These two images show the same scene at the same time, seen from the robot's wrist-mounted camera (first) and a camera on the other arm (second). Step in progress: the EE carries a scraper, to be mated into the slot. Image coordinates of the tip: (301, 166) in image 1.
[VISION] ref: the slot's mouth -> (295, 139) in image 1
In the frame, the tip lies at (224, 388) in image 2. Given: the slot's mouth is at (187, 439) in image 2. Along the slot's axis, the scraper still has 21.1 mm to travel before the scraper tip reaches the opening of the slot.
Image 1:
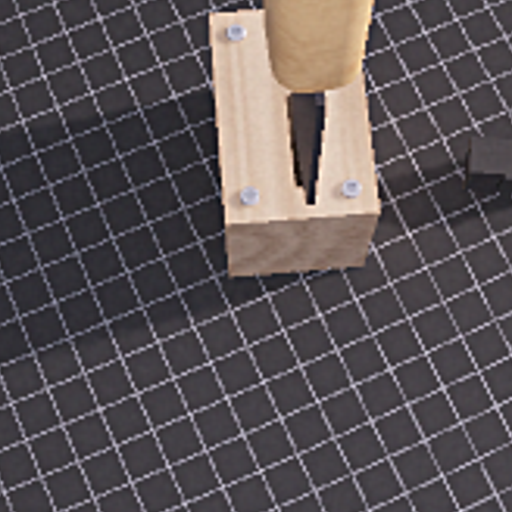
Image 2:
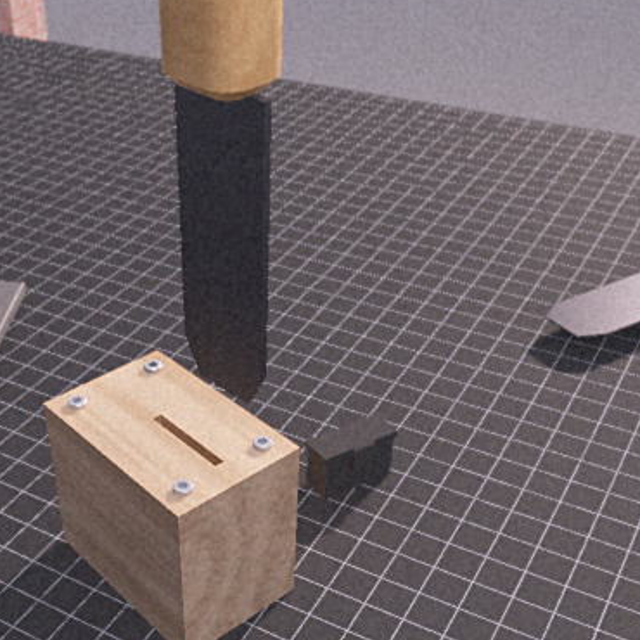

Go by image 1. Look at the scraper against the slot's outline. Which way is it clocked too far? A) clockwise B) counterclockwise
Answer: B
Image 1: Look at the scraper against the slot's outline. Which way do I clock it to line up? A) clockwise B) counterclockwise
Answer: A
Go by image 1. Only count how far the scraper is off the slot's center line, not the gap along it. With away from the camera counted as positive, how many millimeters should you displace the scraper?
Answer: 13.6 mm
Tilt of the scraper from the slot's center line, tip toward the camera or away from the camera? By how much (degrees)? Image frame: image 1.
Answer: away, 1°
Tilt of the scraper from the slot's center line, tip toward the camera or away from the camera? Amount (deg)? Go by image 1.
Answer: away, 1°
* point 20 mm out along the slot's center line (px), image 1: (299, 103)
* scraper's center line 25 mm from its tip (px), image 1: (305, 121)
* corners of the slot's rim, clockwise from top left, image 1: (285, 94), (296, 93), (306, 186), (294, 187)
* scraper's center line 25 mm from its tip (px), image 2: (223, 273)
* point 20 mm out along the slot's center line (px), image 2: (183, 361)
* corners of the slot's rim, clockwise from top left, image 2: (152, 418), (161, 414), (224, 461), (215, 466)
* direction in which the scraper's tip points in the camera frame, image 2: [0.04, 0.77, 0.63]
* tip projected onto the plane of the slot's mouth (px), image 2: (226, 472)
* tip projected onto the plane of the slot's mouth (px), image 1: (298, 201)
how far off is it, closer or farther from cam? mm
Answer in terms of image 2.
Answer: closer, 11.3 mm
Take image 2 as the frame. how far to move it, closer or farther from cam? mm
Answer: farther, 11.3 mm
